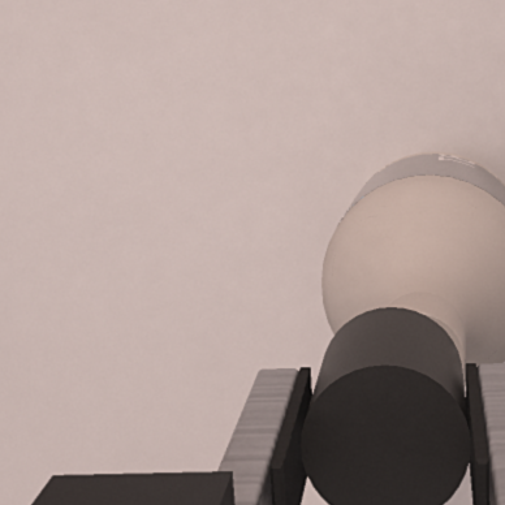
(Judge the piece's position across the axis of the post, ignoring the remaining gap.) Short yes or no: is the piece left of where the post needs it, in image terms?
Yes

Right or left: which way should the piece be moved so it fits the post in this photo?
right

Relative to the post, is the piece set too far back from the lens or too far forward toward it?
Too far forward toward the lens, 3 mm.

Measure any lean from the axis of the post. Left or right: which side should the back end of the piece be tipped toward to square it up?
Left

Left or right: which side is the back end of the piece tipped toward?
Right

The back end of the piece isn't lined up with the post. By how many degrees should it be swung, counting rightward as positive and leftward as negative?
-3°
